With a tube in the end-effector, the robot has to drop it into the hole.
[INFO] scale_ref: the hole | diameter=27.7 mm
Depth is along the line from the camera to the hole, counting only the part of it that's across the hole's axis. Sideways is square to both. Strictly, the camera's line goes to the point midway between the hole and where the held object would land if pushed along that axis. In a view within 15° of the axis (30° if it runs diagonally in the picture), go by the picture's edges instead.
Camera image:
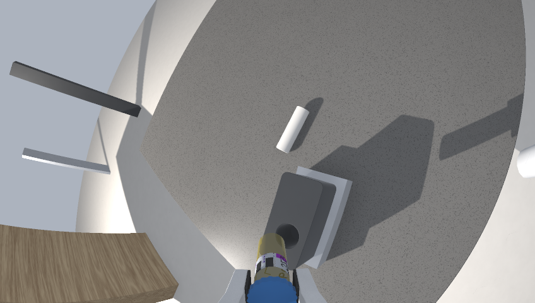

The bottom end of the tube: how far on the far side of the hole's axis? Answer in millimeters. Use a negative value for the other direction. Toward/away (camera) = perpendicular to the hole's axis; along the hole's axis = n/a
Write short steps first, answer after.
Tip at (271, 244), hole at (287, 236)
Gap along the axis ≈ 31.9 mm
Pushed straight in, it lands at (286, 239)
Its miss has a component of 2.1 px away from the camera
Scale that way ≈ 0.79 px/mm
Offset = 2.1 / 0.79 = 2.7 mm
Final answer: 2.7

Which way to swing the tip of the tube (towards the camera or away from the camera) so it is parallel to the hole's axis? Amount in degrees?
Towards, 24 degrees

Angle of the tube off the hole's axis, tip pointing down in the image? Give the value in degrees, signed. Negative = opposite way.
-24
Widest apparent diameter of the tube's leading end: 23 px
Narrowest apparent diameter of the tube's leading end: 20 px
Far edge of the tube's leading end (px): (261, 249)
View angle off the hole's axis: 28 degrees
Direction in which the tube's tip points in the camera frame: [0.01, -0.01, 1.00]
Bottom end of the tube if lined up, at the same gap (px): (272, 240)
